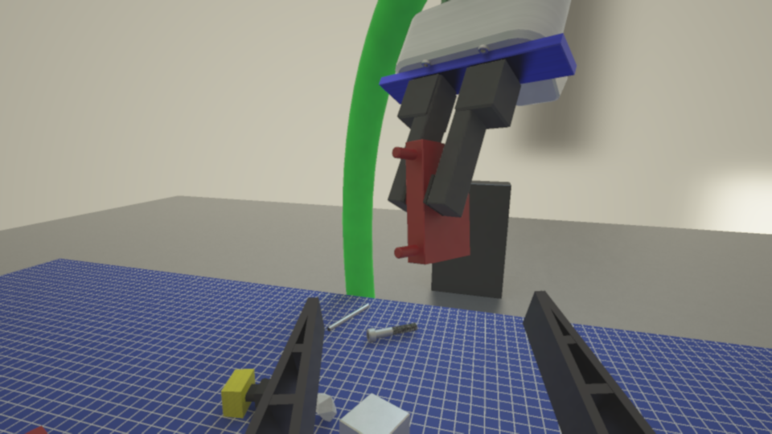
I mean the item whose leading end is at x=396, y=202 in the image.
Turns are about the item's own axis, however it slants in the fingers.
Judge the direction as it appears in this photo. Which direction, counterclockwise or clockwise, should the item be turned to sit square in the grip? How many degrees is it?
4.4 degrees clockwise
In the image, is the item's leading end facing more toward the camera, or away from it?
toward
